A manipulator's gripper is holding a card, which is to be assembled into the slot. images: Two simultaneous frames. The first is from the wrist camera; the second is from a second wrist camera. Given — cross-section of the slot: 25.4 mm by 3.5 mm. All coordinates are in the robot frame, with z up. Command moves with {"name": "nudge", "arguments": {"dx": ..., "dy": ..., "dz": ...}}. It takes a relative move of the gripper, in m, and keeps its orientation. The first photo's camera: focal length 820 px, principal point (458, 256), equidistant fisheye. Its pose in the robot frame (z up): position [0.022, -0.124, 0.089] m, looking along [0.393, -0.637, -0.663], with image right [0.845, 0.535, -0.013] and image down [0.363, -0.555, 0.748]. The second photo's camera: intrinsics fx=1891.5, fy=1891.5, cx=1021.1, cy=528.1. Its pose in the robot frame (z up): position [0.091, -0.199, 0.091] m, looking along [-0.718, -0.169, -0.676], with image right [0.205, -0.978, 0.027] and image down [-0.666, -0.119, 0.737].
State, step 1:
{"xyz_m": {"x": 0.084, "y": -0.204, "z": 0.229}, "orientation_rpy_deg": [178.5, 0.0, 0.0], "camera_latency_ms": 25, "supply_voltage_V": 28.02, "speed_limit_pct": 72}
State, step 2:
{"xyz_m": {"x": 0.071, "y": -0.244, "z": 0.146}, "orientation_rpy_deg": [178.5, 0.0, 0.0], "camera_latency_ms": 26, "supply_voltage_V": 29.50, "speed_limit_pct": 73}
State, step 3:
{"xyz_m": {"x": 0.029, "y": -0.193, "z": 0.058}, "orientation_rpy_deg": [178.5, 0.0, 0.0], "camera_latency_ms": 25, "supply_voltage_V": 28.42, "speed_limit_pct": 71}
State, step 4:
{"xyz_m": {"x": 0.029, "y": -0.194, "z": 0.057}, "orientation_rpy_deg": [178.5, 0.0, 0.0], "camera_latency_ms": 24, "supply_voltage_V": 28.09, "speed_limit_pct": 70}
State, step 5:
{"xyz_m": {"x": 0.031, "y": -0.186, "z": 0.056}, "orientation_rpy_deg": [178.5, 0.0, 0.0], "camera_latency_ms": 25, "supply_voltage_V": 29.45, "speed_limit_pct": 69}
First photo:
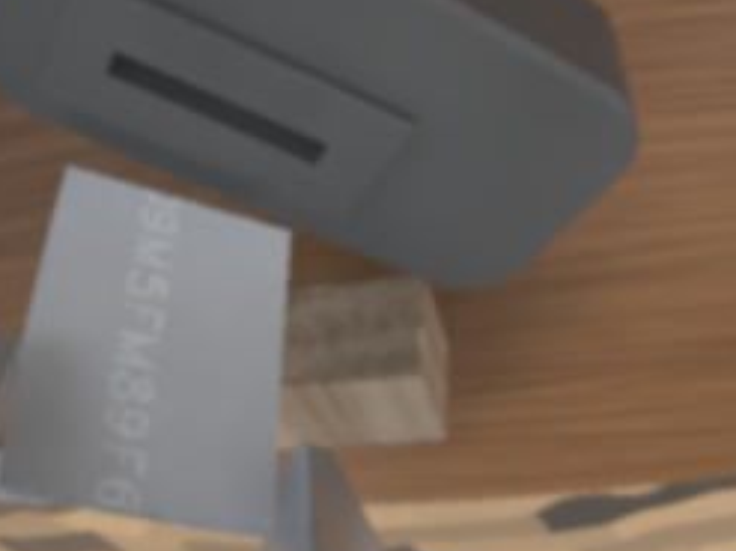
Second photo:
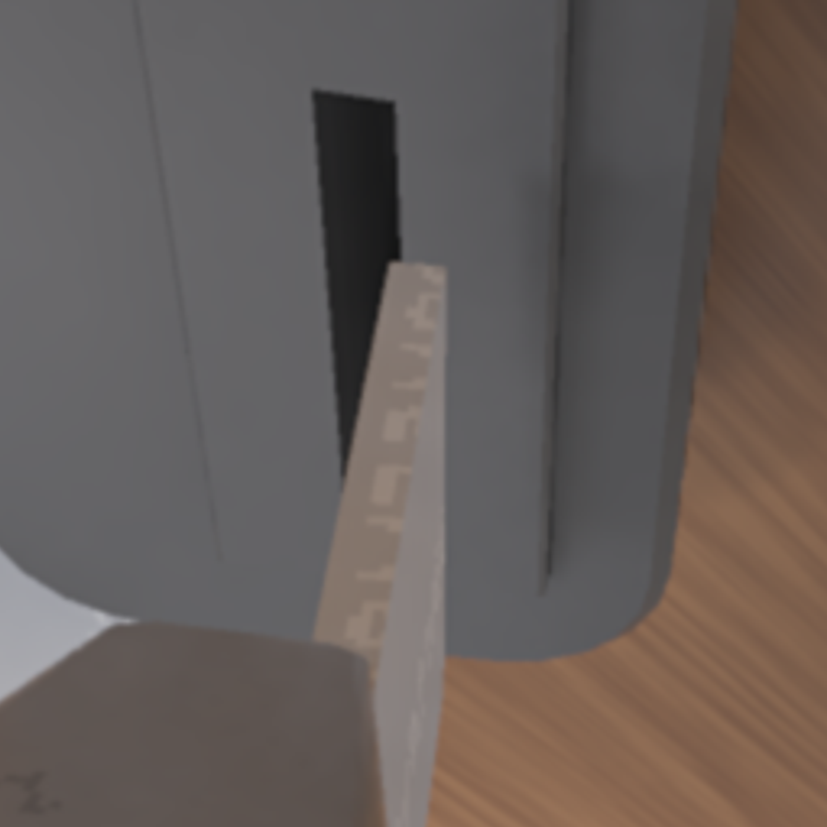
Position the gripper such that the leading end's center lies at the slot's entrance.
{"name": "nudge", "arguments": {"dx": 0.000, "dy": 0.004, "dz": -0.011}}
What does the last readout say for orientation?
[178.5, 0.0, 0.0]
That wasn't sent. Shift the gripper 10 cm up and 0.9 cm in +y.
{"name": "nudge", "arguments": {"dx": 0.000, "dy": 0.009, "dz": 0.100}}
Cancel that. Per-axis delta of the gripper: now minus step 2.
{"x": -0.040, "y": 0.058, "z": -0.090}
